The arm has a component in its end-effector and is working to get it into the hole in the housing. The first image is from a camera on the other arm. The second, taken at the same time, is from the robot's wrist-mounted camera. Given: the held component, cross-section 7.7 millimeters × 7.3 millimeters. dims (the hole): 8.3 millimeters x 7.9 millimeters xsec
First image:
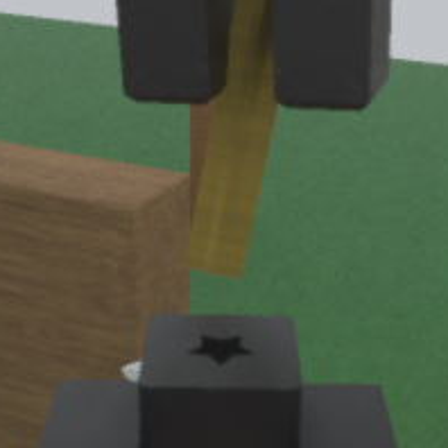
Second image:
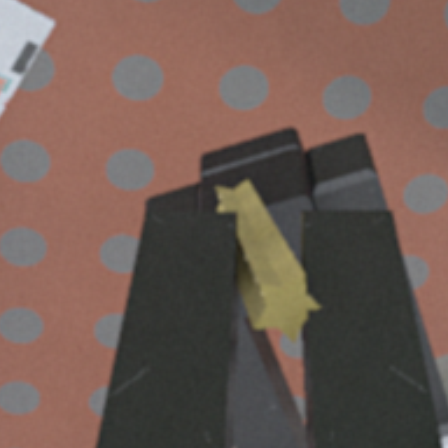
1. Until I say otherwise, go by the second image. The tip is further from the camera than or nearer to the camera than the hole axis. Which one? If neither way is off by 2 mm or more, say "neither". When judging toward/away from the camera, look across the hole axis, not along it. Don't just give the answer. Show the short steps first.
The second image: tip at (236, 204), hole at (269, 259)
The first image: tip at (213, 271), hole at (221, 348)
Let g be the gap along the axis, d the offset away from the second image's camera, and s the offset to the right in the second image
s ≈ -4.5 mm
In the second image it looks -8.5 mm out along the axis: 0.56 g + 0.83 d + 0.02 s = -8.5
In the first image it looks 10.0 mm out along the axis: 0.89 g - 0.45 d - 0.12 s = 10.0
Solving: g = 4.1 mm, d = -12.9 mm
So: nearer
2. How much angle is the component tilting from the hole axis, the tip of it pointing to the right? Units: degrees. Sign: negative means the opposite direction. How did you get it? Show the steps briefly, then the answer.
Tip at (236, 204)
30 mm back along its center line: (266, 265)
If it were straight, that would be at (241, 331)
The difference has a component of 29.3 px to the right
At about 8.38 px/mm, that's 29.3 / 8.38 = 3.5 mm
Its tail end leans asin(3.5 / 30) = 7° that way, so its tip points to the left
So: -7
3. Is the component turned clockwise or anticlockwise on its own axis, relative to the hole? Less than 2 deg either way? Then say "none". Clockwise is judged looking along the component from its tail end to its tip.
clockwise
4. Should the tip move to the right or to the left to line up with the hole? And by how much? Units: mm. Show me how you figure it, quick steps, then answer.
Tip at (236, 204), hole at (269, 259)
Gap along the axis ≈ 4.2 mm
Pushed straight in, it lands at (235, 190)
Its miss has a component of 29.3 px to the left
Scale that way ≈ 6.46 px/mm
Offset = 29.3 / 6.46 = 4.5 mm
So: right, 4.5 mm
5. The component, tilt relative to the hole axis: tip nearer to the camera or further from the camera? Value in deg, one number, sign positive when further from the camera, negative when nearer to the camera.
16
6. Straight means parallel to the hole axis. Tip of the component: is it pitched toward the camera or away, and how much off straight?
Away, 16°
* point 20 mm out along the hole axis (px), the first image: (223, 186)
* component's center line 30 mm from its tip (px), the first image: (261, 37)
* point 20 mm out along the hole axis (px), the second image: (277, 339)
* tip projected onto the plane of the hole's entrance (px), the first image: (213, 300)
